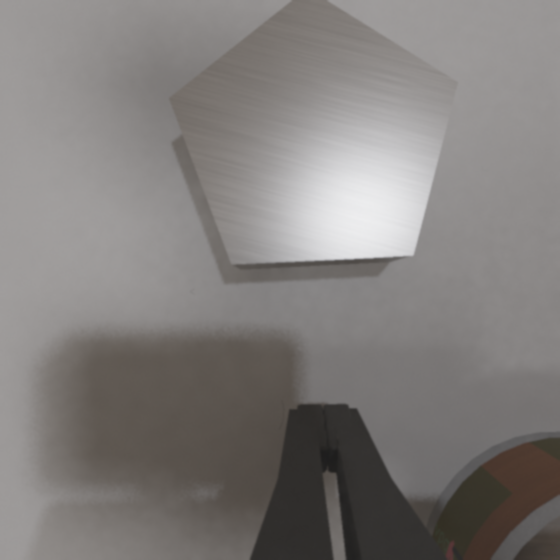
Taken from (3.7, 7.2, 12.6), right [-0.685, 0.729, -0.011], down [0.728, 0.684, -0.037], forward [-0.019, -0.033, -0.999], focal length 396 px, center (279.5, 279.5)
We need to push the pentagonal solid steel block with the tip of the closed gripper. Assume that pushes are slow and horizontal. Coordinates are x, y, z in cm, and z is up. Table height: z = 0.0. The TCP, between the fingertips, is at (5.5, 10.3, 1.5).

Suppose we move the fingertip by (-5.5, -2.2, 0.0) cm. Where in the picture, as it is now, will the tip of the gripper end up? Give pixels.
(398, 214)

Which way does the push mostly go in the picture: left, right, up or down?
up

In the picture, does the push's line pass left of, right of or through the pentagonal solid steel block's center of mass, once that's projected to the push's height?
Right of it

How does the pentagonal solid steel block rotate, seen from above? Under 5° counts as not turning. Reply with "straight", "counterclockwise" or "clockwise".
counterclockwise

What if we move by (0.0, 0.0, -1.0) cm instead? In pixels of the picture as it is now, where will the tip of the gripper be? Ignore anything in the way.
(319, 405)

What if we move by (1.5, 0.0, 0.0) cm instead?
(285, 455)
